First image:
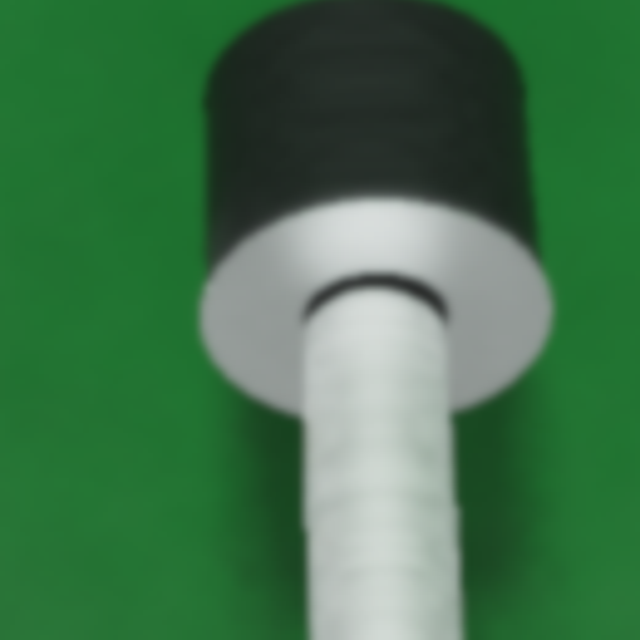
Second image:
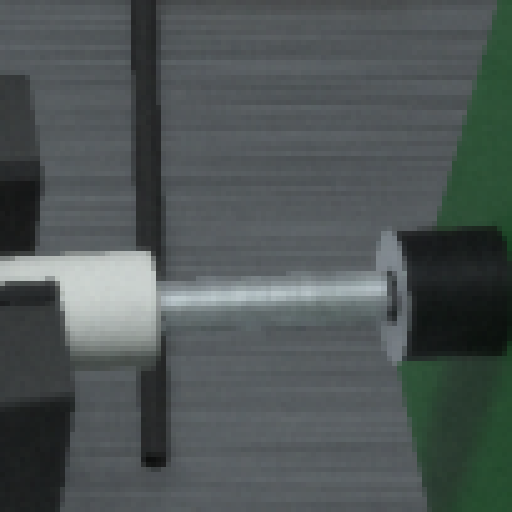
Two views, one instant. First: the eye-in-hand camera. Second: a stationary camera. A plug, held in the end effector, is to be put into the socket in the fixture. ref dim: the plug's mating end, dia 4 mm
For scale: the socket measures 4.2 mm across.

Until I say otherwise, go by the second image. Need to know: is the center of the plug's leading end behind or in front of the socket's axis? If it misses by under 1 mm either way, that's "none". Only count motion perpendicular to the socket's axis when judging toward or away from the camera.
none
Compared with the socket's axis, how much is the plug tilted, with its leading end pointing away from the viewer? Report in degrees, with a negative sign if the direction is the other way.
0
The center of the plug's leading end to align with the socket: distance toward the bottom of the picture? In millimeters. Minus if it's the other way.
+0.1
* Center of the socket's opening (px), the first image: [375, 315]
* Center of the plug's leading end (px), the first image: [373, 319]
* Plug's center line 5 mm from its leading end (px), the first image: [379, 470]
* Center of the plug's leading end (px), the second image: [389, 296]
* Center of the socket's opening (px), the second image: [392, 296]
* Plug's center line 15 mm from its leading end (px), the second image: [189, 307]
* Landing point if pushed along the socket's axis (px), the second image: [391, 296]
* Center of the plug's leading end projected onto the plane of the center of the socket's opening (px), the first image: [373, 315]
